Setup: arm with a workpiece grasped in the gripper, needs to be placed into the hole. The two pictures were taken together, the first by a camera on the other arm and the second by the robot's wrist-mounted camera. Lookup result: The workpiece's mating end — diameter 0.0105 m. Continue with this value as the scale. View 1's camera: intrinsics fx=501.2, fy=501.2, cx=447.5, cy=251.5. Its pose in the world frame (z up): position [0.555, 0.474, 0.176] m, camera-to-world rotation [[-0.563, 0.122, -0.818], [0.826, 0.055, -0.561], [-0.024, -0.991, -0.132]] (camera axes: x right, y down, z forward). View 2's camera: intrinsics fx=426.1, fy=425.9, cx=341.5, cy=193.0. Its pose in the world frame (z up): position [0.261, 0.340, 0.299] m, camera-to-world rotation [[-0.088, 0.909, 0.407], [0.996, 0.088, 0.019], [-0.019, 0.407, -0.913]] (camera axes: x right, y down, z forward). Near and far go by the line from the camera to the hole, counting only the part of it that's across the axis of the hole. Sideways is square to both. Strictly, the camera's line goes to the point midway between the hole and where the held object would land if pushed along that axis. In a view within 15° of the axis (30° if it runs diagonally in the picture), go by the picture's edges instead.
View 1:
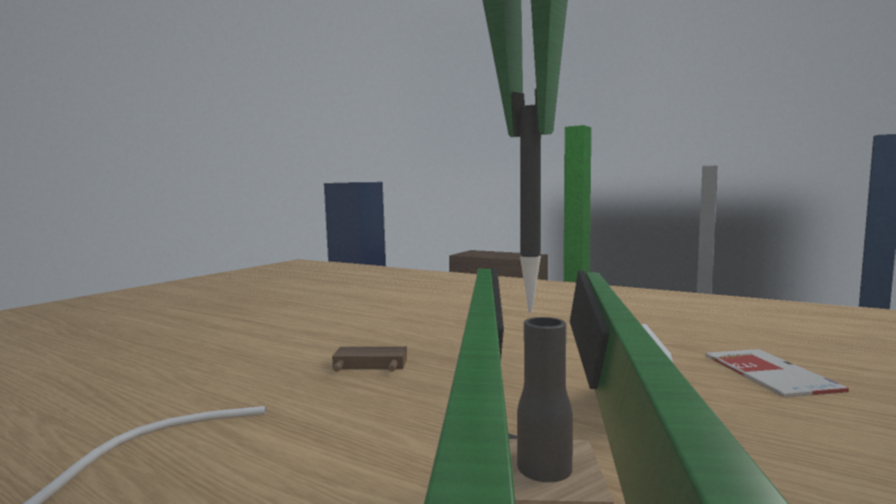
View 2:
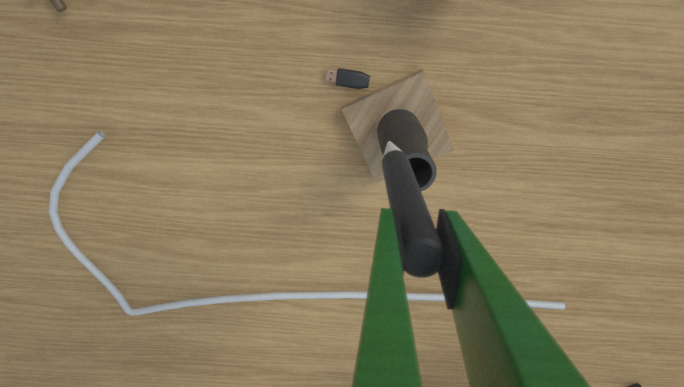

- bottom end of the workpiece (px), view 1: [530, 311]
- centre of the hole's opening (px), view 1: [544, 322]
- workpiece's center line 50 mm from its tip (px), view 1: [530, 216]
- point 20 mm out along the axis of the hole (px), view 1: [544, 281]
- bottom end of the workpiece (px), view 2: [389, 143]
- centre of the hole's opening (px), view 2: [415, 173]
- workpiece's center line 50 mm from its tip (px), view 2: [399, 179]
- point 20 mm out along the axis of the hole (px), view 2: [421, 190]
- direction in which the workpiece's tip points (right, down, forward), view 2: [0.03, -0.37, 0.93]
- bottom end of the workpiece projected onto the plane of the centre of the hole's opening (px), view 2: [389, 143]
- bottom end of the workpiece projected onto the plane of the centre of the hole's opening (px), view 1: [530, 312]
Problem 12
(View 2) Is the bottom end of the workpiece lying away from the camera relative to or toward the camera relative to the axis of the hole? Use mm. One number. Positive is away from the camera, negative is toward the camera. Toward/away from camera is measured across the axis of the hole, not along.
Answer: -19
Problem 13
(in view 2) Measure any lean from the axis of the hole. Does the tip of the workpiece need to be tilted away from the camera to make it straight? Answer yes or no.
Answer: no
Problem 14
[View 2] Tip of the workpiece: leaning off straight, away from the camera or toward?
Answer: Away
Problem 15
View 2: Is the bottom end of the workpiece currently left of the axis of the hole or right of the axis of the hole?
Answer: left
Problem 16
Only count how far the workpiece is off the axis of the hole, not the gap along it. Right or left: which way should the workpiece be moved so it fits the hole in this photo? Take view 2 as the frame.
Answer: right
